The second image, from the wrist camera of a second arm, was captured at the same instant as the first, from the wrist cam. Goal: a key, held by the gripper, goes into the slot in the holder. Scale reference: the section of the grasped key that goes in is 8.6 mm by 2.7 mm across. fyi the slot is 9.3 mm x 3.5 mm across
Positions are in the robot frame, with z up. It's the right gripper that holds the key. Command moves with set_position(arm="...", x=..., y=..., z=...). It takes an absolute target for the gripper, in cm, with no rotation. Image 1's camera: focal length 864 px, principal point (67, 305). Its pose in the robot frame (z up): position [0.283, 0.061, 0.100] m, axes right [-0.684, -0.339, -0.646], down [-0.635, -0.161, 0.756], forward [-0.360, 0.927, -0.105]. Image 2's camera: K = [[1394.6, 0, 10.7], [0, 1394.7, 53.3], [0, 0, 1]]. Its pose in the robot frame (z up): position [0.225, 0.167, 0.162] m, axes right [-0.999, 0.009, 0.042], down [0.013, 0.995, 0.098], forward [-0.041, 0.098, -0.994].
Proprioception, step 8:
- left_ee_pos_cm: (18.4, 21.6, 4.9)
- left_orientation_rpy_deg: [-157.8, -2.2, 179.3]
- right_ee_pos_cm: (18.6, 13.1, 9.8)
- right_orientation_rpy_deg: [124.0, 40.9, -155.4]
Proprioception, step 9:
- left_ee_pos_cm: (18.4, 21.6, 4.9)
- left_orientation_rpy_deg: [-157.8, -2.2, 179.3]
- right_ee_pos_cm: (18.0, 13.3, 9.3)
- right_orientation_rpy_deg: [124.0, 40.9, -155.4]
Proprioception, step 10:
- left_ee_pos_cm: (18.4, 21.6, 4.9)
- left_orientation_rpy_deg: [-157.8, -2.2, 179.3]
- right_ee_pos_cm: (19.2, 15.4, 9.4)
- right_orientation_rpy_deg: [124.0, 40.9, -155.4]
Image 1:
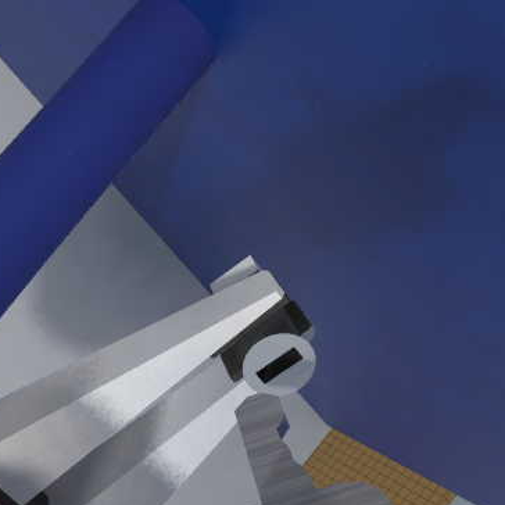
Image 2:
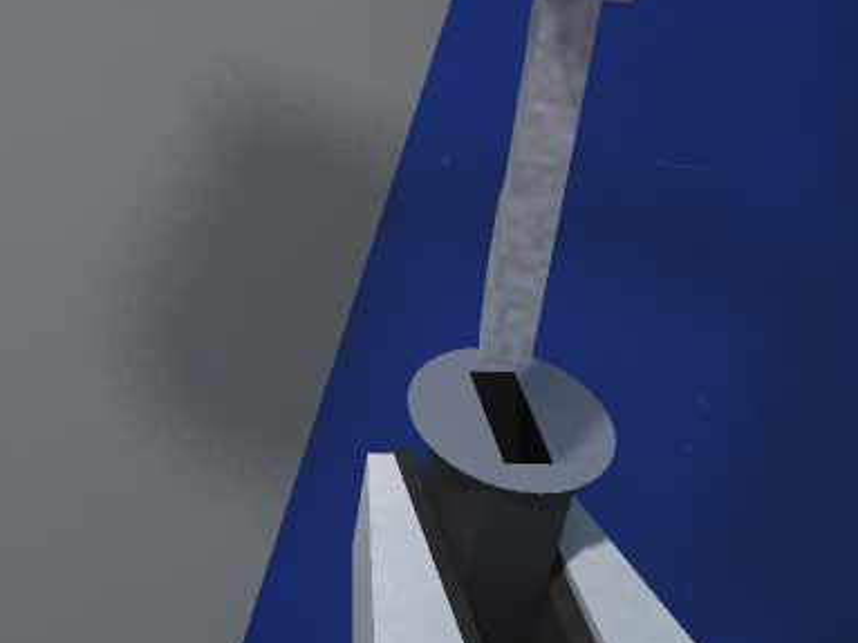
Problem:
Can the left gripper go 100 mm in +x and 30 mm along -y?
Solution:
set_position(arm="left", x=28.4, y=18.6, z=4.9)
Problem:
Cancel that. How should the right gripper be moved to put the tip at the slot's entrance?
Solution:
set_position(arm="right", x=18.7, y=16.2, z=8.4)
